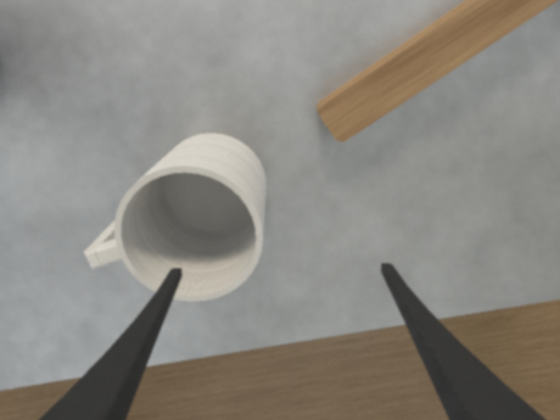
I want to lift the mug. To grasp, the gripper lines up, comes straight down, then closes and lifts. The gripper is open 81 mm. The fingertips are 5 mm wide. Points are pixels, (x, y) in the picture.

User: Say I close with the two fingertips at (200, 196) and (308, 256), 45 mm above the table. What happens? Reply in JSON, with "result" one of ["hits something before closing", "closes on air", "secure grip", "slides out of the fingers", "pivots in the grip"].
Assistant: {"result": "secure grip"}
